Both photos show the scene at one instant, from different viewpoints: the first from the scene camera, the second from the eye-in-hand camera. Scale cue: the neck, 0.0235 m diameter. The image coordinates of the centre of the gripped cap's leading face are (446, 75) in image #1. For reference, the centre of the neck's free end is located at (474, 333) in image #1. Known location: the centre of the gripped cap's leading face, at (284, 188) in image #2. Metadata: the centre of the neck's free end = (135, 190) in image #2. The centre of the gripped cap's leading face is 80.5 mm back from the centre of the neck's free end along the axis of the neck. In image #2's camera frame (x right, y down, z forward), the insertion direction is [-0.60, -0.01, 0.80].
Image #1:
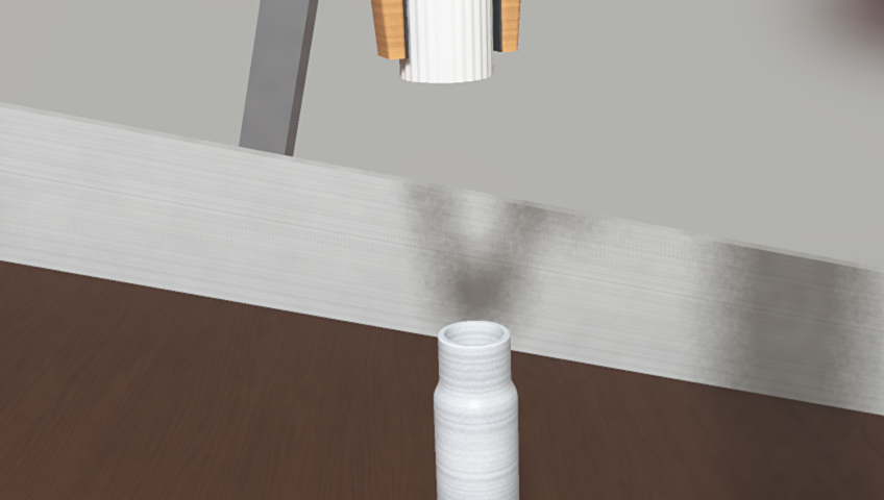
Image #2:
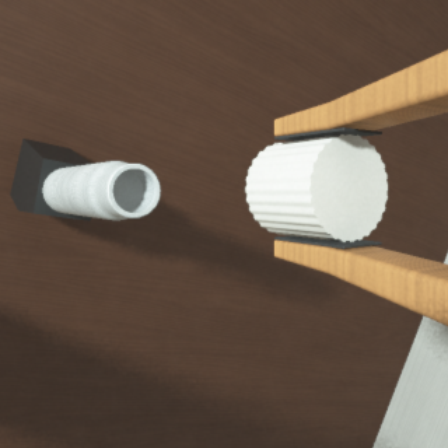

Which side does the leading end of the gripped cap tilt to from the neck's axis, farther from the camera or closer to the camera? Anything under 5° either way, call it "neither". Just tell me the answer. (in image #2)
neither
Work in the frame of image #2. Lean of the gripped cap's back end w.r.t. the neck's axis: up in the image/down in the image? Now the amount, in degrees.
up, 0.2°
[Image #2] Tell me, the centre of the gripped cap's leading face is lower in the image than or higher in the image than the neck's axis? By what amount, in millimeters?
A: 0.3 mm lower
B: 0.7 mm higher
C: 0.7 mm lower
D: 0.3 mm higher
B
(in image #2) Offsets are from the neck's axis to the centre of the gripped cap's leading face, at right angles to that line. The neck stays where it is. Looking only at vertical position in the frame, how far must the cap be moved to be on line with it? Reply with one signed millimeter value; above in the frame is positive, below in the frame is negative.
-0.7 mm
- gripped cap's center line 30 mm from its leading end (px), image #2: (349, 188)
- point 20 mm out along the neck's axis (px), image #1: (472, 274)
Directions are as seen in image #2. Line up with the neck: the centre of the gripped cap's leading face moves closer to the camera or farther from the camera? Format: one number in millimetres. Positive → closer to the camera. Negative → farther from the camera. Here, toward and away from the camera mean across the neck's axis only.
18.6
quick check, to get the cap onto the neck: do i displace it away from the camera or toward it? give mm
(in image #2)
toward the camera, 18.6 mm
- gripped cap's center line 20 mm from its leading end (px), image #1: (444, 10)
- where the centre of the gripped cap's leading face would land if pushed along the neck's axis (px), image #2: (175, 189)
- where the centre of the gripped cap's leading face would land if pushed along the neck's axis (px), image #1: (454, 314)
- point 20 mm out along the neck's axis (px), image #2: (153, 190)
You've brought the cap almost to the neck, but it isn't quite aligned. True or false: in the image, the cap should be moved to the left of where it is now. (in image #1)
False
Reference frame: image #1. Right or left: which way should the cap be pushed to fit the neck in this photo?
It should be pushed to the right.
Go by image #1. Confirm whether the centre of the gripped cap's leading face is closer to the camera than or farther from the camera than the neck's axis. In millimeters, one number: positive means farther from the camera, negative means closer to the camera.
17.4
